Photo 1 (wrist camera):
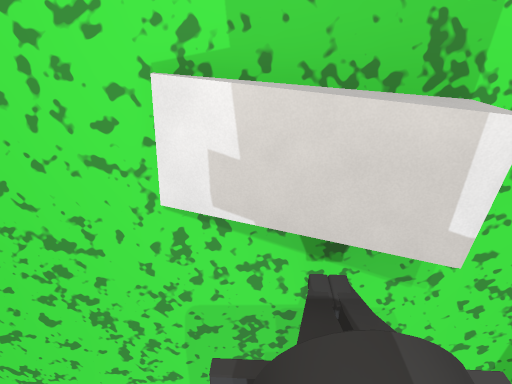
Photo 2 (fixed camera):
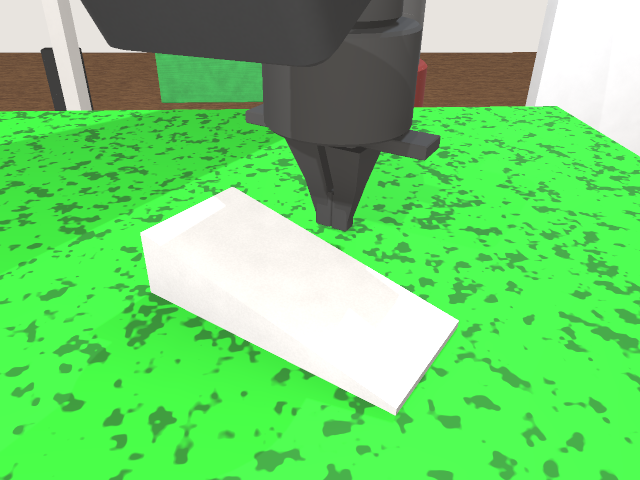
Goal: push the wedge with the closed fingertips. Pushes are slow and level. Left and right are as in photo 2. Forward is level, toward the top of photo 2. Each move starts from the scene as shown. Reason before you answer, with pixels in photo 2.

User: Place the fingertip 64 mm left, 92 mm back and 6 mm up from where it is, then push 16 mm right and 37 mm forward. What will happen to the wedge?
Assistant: Center of mass: [267, 276]
Path: [146, 337] to [214, 276]
Looking along the push, its line passes 15 mm left of the center of mass.
Pushing on the left turns it clockwise.
Answer: It slides, and turns clockwise by about 5° (seen from above).

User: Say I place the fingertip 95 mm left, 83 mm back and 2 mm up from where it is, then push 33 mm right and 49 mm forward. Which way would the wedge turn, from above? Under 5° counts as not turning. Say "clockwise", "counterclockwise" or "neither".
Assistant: Center of mass: [267, 276]
Path: [65, 330] to [190, 257]
Looking along the push, its line passes 36 mm left of the center of mass.
Pushing on the left turns it clockwise.
Answer: clockwise

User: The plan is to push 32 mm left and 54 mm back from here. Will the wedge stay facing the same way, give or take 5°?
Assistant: Center of mass: [267, 276]
Path: [334, 224] to [257, 288]
The line of the push goes through the center of mass.
That leaves almost no lever to turn it.
Answer: Yes

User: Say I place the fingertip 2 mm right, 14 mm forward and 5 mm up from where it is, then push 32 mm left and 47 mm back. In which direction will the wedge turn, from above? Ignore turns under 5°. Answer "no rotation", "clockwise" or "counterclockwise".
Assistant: Center of mass: [267, 276]
Path: [337, 203] to [266, 250]
Looking along the push, its line passes 9 mm right of the center of mass.
Pushing on the right turns it counterclockwise.
Answer: counterclockwise
